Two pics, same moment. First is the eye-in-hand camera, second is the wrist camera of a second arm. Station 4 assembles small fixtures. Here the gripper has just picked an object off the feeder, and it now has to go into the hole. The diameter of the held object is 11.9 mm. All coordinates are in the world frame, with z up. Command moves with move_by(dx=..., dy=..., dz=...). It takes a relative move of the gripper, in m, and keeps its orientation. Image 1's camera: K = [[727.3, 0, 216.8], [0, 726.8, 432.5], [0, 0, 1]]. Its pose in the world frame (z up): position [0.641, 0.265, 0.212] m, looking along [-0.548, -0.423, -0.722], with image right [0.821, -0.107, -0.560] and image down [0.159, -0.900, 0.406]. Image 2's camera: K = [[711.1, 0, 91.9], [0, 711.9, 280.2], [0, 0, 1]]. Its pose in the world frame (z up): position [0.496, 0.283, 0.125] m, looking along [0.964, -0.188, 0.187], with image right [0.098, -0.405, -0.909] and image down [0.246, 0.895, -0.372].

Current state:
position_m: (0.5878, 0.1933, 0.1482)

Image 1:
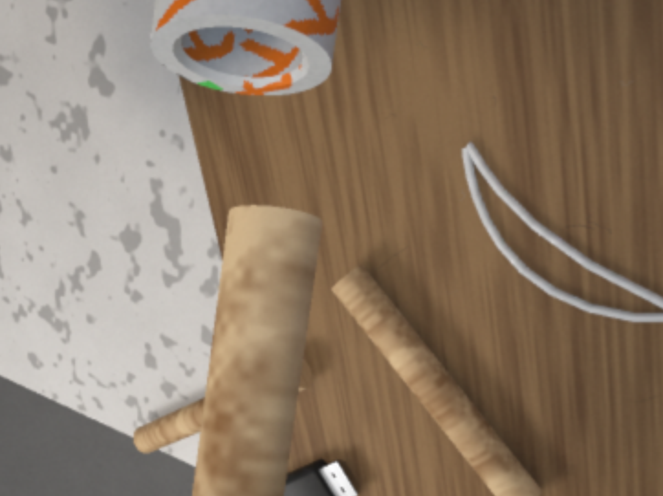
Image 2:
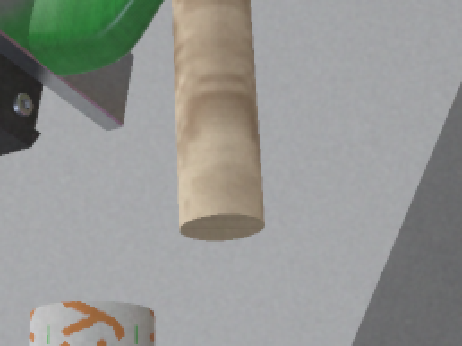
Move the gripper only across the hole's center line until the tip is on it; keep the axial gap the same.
move_by(dx=0.0049, dy=0.0077, dz=0.0172)
